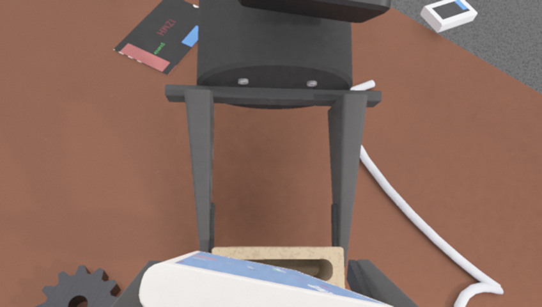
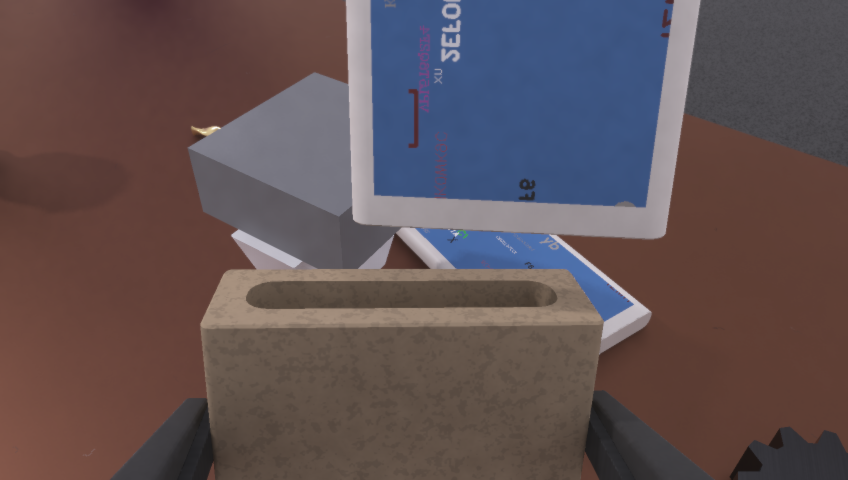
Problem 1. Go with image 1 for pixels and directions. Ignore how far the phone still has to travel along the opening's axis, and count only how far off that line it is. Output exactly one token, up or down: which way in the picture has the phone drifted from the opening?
up

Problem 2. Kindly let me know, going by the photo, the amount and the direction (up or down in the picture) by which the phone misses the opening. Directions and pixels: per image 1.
Up, 0.8 mm

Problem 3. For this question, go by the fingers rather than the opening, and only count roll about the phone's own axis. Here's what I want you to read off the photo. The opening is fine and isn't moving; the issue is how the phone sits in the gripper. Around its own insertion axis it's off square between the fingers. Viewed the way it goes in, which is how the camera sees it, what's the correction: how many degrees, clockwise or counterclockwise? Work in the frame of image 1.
11 degrees counterclockwise

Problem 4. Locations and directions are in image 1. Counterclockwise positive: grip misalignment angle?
-11°

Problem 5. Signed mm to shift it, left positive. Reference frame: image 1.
-15.4 mm

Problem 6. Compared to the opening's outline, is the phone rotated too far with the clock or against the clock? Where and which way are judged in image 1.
with

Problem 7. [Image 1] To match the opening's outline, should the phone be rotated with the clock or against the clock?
against

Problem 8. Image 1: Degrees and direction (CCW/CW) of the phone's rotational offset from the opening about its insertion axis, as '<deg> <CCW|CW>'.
11 CW
